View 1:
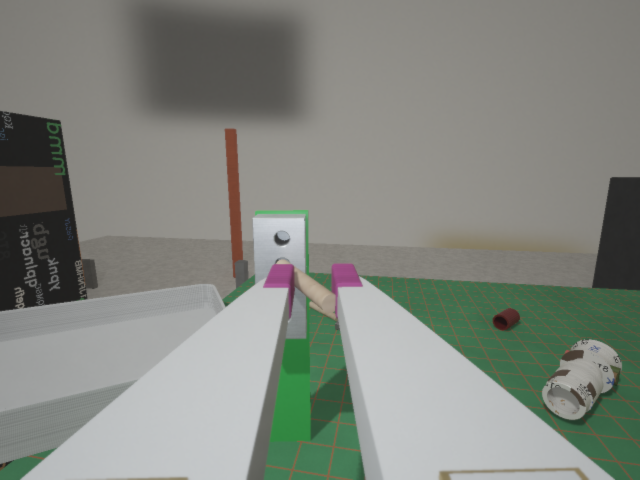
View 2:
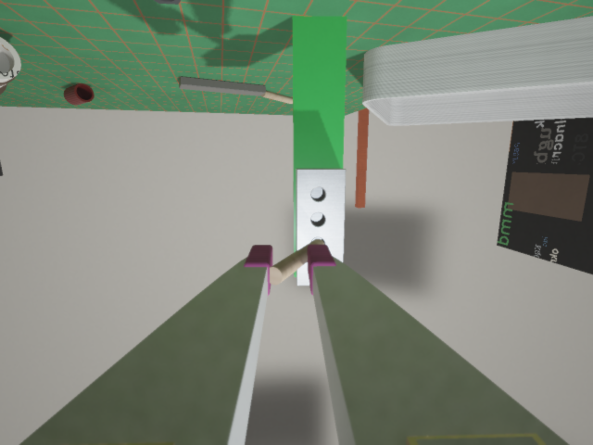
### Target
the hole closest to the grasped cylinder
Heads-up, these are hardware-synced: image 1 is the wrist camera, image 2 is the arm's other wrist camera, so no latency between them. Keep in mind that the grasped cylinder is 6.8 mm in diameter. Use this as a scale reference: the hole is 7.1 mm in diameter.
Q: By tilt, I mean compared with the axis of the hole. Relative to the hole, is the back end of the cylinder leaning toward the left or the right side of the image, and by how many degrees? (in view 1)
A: Toward the right side, 24 degrees
